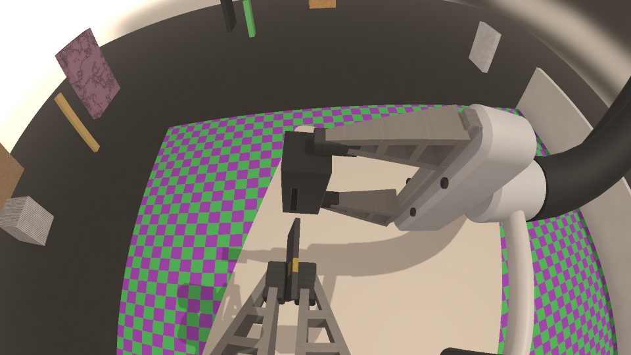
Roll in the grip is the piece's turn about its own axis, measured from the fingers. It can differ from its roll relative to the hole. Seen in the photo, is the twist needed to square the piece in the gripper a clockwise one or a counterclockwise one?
It's a counterclockwise twist.

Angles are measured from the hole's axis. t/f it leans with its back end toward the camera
true

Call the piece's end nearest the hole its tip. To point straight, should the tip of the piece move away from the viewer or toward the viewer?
toward

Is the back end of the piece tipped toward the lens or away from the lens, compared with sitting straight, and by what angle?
Toward the lens, 3°

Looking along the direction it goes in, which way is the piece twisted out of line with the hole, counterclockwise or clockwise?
It's twisted 7° clockwise out of line.

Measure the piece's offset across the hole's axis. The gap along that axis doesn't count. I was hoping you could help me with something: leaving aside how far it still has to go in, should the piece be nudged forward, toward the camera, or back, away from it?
forward

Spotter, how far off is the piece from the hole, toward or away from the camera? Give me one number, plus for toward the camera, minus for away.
-2.3 mm

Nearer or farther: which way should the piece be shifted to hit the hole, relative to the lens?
Nearer
